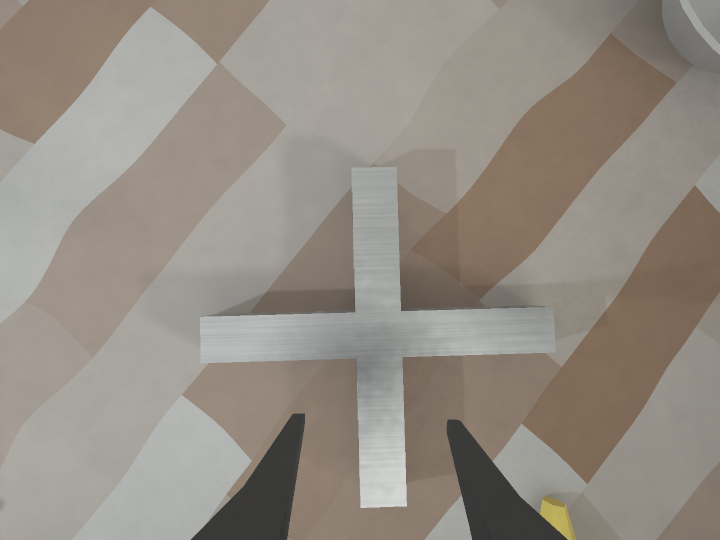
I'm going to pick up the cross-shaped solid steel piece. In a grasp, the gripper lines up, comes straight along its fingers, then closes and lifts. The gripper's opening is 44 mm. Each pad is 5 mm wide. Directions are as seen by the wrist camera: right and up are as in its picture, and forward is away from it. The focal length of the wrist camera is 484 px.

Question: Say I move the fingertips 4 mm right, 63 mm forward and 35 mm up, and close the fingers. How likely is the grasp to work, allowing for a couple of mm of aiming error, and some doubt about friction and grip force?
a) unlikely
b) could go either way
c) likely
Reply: b

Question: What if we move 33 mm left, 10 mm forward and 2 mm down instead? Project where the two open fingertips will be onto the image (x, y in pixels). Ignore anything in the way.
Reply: (206, 416) and (340, 421)

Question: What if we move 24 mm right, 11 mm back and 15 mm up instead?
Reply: (384, 378) and (536, 384)

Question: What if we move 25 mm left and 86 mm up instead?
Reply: (225, 140) and (367, 148)

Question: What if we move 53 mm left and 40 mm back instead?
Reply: (49, 473) and (244, 480)

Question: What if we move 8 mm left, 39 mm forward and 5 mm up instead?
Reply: (295, 375) and (408, 379)

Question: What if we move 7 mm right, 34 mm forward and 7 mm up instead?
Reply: (333, 373) and (449, 378)

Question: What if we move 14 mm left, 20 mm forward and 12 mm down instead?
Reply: (270, 435) and (395, 440)

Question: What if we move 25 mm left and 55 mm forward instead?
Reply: (260, 378) and (364, 383)
